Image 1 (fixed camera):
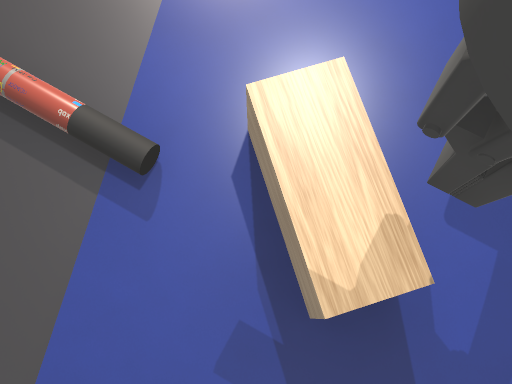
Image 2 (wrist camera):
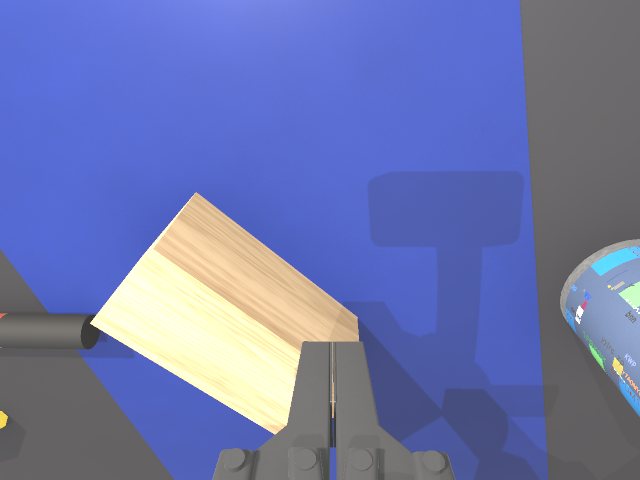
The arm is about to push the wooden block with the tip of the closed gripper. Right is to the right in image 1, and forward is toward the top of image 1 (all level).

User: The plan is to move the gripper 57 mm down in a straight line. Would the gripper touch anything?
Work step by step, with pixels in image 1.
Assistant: Path of the gripper's tip: [462, 172] to [408, 209]
Height above the table: 64 mm to 7 mm
After 43 mm, a finger hits the wooden block at [397, 190].
Answer: Yes.
